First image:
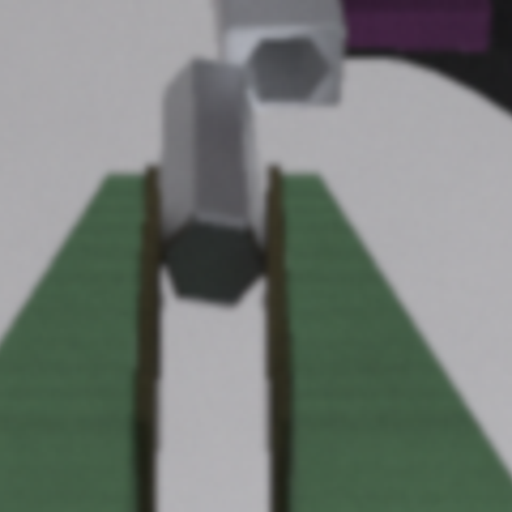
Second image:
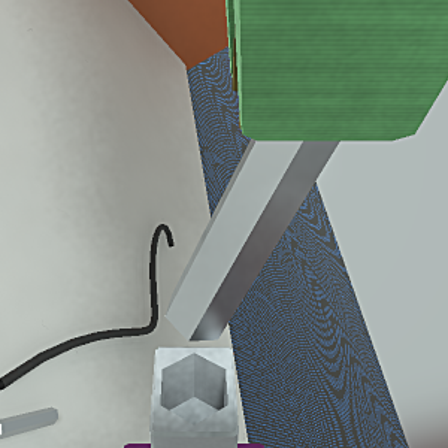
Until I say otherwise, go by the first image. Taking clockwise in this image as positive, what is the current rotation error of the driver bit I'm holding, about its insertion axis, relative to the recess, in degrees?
+11°
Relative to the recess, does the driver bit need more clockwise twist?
No.
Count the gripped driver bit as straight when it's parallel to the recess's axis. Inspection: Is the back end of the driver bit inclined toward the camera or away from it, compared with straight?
The back end is inclined 22° toward the camera.
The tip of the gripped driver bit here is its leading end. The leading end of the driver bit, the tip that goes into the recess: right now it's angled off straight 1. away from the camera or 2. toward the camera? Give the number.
1
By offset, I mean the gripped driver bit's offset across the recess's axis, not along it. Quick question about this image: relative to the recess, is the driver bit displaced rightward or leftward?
It's displaced leftward.
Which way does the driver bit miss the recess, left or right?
left
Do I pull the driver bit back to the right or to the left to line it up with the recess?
right
